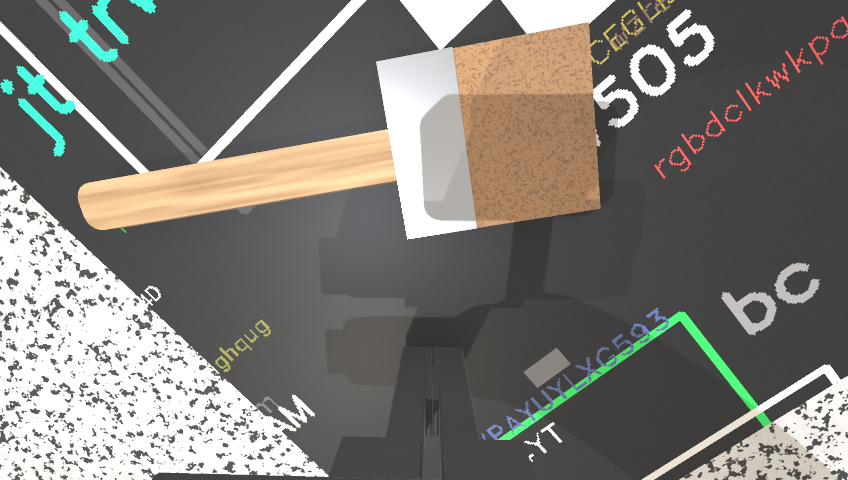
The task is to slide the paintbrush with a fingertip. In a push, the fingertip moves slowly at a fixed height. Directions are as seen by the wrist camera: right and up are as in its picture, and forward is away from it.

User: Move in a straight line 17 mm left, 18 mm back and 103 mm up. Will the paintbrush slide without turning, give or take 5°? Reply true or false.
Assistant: true
